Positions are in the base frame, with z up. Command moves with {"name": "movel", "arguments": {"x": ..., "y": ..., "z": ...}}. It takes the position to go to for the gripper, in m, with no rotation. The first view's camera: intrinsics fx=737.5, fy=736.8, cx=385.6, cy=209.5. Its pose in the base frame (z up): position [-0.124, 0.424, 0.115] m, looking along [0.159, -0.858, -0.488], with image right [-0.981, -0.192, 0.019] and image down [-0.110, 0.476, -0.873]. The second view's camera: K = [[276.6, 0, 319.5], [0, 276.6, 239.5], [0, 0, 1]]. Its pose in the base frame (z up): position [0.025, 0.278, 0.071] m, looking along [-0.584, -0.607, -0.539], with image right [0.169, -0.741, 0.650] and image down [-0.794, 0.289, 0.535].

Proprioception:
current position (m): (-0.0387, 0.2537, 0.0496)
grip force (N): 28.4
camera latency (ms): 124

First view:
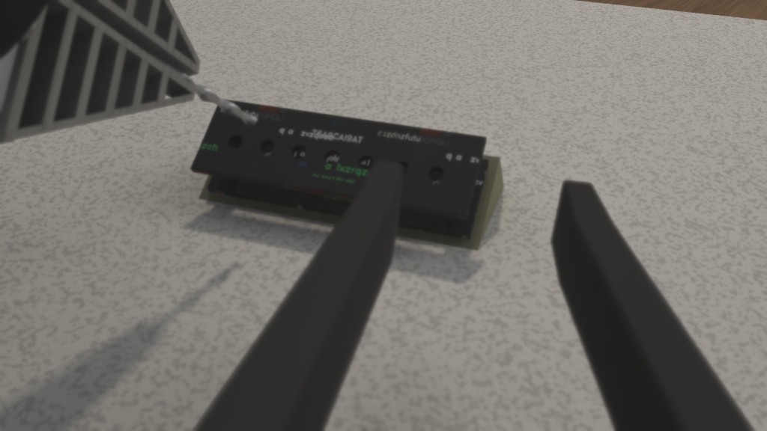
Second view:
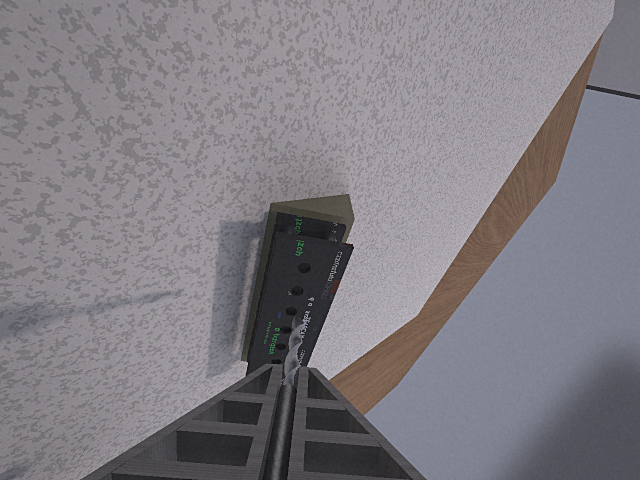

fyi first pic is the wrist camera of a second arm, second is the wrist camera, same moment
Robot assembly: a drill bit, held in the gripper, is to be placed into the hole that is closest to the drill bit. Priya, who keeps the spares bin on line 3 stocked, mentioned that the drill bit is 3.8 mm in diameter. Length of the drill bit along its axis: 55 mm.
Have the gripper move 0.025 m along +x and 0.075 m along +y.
{"name": "movel", "arguments": {"x": -0.0137, "y": 0.3287, "z": 0.0496}}
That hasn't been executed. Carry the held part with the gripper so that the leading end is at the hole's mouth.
{"name": "movel", "arguments": {"x": -0.0394, "y": 0.2461, "z": 0.0389}}
